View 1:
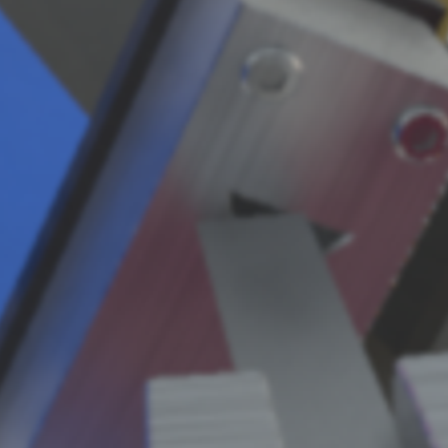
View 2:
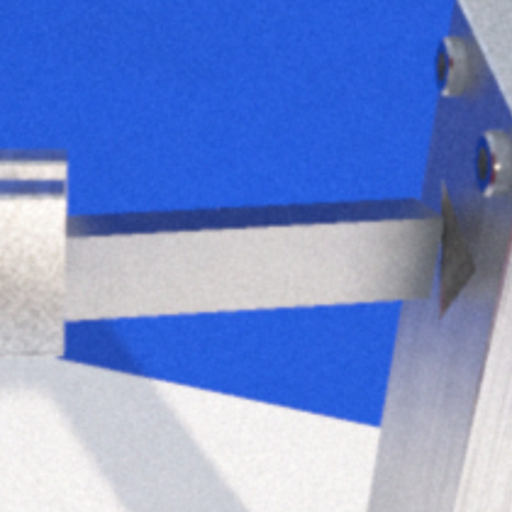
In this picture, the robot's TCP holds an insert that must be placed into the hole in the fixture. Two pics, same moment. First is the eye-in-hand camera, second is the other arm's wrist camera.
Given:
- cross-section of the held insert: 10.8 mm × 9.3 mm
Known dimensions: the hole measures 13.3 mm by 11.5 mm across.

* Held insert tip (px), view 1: (250, 245)
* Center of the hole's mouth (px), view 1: (273, 247)
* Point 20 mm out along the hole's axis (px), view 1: (304, 344)
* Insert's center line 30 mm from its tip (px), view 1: (308, 416)
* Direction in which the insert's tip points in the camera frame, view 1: [-0.09, -0.24, 0.97]
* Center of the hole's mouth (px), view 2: (451, 256)
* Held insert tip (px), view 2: (429, 237)
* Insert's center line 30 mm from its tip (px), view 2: (130, 254)
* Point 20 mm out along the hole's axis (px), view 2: (251, 257)
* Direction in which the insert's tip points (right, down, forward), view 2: [0.99, -0.04, 0.13]
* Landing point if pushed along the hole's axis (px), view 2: (445, 237)
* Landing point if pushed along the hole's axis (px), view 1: (248, 237)
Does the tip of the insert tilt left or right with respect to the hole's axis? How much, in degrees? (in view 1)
Left, 1 degree
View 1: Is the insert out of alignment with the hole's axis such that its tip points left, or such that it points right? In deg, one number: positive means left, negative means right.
1
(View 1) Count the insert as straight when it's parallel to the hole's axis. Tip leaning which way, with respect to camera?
Toward the camera.
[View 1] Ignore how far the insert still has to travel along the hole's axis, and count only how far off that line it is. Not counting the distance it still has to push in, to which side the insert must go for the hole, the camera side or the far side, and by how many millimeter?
To the far side, 1.9 mm.
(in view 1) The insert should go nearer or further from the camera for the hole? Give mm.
Further, 1.9 mm.
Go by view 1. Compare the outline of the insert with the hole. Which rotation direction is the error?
Counterclockwise
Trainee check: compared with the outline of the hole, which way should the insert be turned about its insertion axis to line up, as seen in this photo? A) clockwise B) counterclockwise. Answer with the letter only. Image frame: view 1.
A
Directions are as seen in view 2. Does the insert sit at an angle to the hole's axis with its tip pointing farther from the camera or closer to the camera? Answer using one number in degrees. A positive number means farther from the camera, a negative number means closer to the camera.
1
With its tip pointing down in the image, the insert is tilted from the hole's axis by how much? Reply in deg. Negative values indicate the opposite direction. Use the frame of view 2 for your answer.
-3
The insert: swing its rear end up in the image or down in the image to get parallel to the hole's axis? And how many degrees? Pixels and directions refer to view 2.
Up, 3 degrees
